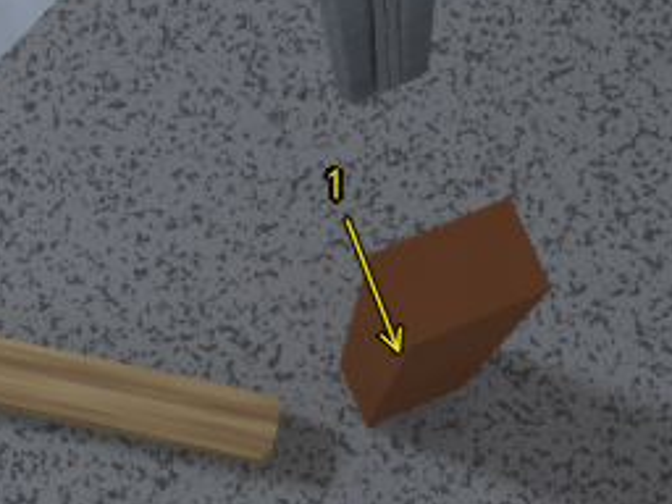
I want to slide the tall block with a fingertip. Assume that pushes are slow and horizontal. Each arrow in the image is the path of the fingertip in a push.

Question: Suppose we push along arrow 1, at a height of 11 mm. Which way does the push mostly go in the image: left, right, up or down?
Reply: down

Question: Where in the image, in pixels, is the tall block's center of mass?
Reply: (424, 333)

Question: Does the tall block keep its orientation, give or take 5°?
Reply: Yes.
